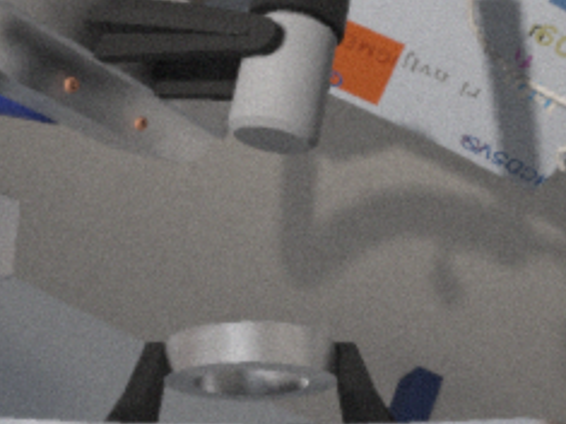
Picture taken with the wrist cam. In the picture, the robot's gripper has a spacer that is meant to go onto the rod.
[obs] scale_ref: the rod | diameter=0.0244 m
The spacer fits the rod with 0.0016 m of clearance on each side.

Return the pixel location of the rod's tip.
(271, 140)
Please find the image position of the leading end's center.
(250, 347)
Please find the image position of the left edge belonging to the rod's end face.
(233, 133)
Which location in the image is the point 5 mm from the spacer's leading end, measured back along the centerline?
(250, 367)
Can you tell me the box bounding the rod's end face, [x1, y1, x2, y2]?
[233, 126, 309, 154]
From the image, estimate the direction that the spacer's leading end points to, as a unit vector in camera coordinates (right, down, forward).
[0.00, -0.93, 0.37]
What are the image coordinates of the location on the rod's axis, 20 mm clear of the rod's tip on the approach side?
(256, 214)
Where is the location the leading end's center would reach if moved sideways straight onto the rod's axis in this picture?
(230, 343)
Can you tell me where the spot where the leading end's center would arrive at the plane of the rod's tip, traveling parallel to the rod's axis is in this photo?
(291, 141)
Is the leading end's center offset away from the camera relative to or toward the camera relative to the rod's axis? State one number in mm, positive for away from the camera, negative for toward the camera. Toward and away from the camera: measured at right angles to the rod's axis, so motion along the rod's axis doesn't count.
-3
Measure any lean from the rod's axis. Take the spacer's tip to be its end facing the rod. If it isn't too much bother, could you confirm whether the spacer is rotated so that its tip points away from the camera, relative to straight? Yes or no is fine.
Yes
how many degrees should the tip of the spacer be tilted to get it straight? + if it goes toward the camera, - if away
+17.4°
